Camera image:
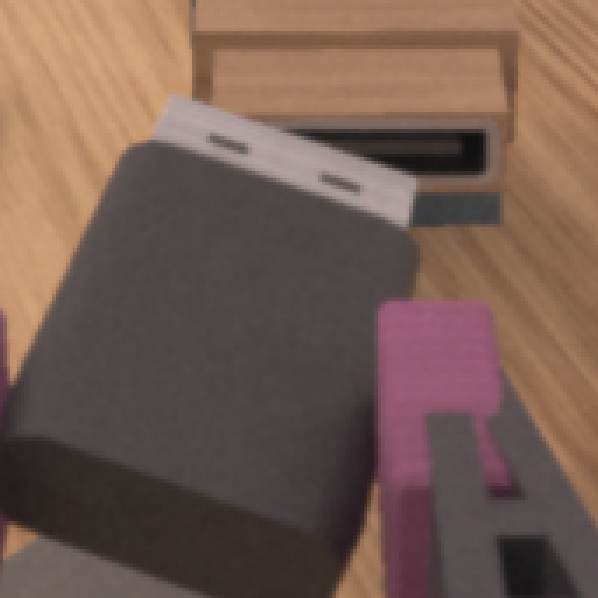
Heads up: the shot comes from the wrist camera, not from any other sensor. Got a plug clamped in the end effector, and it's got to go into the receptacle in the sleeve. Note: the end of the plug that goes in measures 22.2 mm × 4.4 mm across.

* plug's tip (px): (287,155)
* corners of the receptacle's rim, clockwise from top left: (231,130), (488,128), (487,175), (232,177)
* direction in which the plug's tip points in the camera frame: [0.19, -0.37, 0.91]

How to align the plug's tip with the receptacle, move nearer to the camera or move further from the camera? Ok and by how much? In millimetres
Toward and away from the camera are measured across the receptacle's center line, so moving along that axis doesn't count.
further, 4.1 mm

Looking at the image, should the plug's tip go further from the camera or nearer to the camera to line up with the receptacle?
further

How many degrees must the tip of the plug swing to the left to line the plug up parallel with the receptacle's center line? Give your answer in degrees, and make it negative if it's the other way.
10

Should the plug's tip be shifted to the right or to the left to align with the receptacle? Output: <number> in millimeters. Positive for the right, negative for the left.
6.3

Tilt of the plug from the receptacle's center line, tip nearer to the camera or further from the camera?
further

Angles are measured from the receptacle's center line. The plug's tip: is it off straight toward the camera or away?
Away, by 2°.
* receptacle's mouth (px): (359,153)

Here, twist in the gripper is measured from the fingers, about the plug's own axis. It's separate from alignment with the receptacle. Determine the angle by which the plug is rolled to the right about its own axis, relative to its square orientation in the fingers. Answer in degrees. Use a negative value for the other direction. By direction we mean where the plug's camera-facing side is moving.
16
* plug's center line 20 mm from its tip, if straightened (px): (287,300)
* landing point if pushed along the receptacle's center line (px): (287,115)
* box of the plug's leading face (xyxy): [158, 91, 419, 219]

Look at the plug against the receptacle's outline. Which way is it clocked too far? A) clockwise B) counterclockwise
A
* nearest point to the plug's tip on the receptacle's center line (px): (362,193)
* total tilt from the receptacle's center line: 10 degrees
